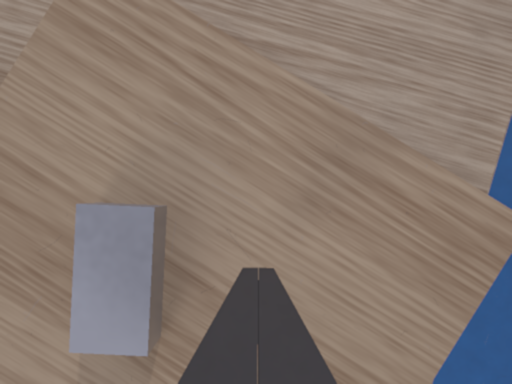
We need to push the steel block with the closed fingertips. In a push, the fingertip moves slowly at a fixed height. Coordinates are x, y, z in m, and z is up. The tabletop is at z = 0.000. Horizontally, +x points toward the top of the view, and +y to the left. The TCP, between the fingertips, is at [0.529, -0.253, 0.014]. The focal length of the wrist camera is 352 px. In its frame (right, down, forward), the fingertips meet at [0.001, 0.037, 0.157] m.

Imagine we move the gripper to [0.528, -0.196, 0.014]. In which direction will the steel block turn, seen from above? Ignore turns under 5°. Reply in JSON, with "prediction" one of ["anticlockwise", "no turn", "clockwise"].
{"prediction": "no turn"}
